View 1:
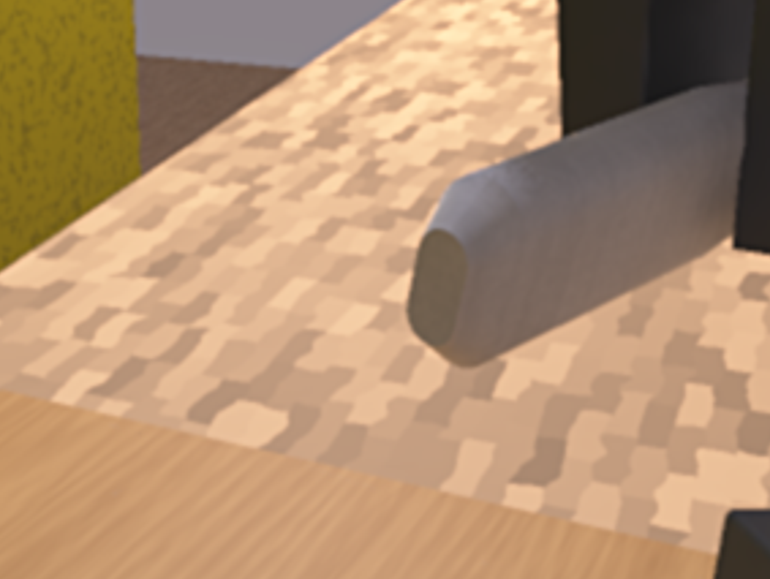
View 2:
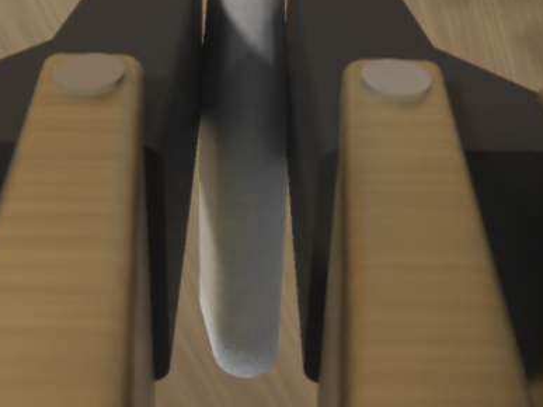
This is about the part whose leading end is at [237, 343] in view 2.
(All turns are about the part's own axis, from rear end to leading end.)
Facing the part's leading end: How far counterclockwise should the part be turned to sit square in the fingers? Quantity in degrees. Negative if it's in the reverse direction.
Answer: 16
